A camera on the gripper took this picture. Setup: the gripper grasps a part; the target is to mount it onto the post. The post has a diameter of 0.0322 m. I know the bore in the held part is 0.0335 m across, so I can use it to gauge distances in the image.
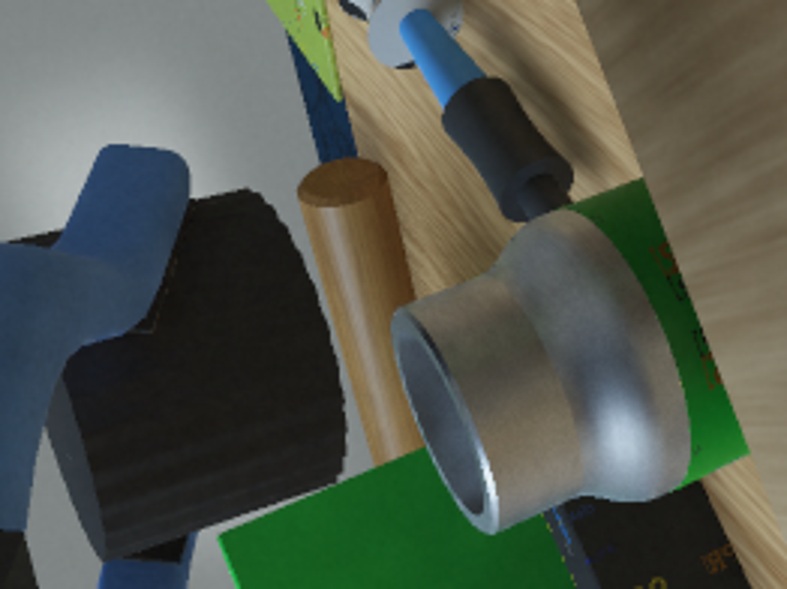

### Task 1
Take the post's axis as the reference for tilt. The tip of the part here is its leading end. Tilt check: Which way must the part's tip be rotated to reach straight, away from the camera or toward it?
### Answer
The tip must be rotated 9° toward the camera.
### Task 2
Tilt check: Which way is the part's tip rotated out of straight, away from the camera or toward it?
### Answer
The tip is rotated 9° away from the camera.
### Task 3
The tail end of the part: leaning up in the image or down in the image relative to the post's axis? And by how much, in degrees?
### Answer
up, 5°
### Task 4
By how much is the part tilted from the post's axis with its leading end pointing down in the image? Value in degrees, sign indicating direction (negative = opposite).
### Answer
+5
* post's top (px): (439, 423)
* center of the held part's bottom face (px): (284, 339)
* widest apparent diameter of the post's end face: 236 px
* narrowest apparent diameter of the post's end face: 47 px
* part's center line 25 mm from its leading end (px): (86, 395)
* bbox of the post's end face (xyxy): [391, 313, 491, 531]
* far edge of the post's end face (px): (417, 426)
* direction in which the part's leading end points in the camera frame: [0.85, -0.28, 0.44]
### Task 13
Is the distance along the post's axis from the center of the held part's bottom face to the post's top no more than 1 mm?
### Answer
no
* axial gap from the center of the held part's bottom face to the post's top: 14.4 mm
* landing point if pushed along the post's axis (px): (386, 299)
